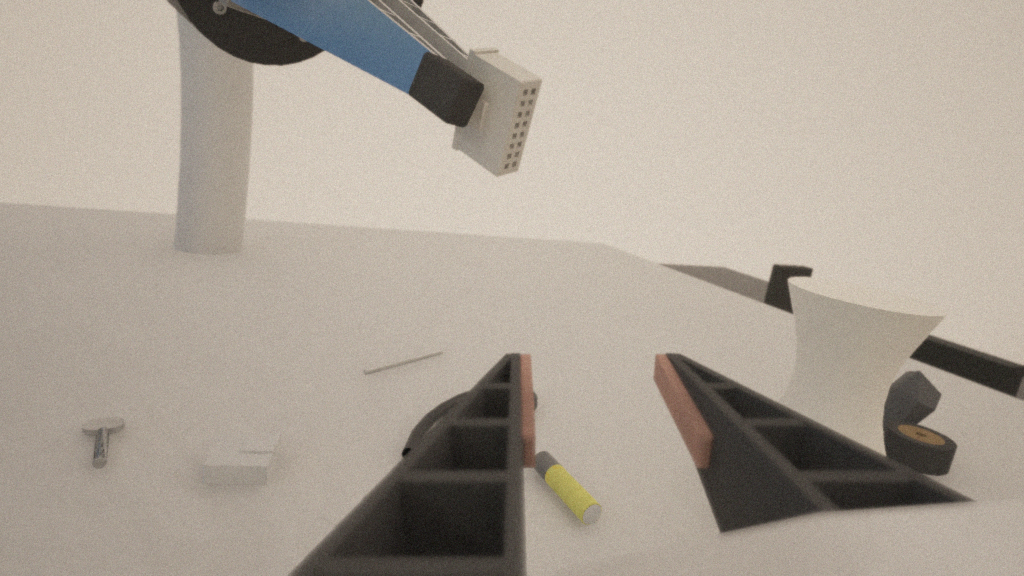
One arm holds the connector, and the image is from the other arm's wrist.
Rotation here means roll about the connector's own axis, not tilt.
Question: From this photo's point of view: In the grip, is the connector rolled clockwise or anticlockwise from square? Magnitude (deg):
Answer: anticlockwise, 18.4°
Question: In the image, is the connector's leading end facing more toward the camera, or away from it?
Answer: toward
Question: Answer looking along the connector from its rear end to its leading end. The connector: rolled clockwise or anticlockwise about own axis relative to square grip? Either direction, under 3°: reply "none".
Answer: clockwise
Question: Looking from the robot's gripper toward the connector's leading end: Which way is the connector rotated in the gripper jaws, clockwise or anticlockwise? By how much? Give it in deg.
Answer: clockwise, 18.4°
